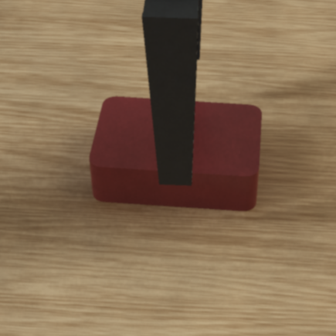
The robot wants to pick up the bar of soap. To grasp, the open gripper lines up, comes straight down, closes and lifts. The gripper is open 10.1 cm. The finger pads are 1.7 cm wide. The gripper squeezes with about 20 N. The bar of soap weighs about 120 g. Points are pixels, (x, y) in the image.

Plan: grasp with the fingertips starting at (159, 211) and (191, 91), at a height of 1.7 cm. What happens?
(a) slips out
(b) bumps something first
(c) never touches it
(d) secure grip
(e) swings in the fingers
d
